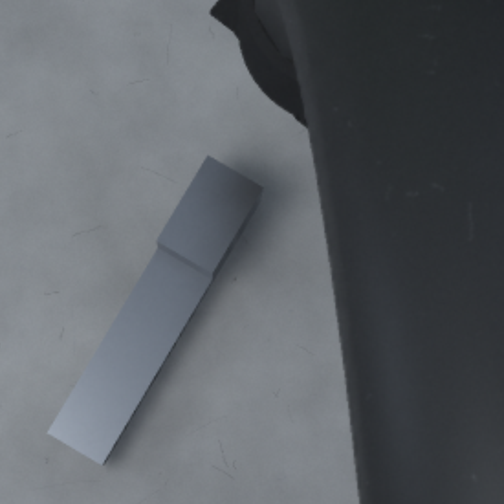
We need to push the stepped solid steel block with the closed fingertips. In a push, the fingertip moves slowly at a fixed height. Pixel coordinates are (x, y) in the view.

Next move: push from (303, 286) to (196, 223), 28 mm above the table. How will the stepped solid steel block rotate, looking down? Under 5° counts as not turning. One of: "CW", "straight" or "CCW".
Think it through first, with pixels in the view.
In the view, it goes mostly left.
The center of mass is at (171, 287). Projected to the push's height, it's at (170, 283).
The push's line passes above the center of mass.
Pushing left, above the center of mass, turns it counterclockwise.
Answer: CCW
